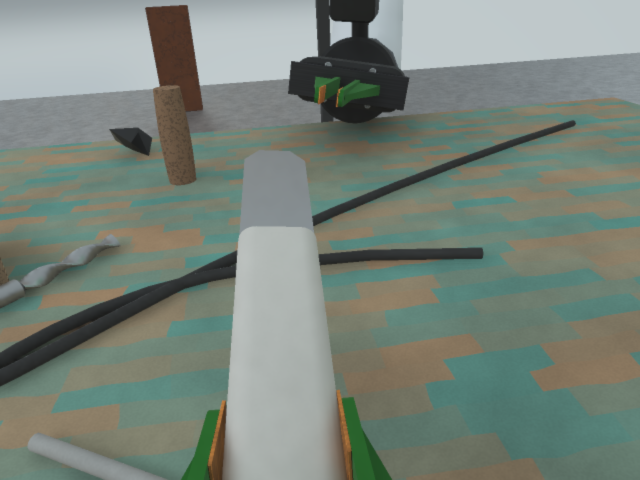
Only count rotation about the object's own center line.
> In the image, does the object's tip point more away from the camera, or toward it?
away
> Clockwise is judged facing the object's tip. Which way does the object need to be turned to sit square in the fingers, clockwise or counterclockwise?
clockwise
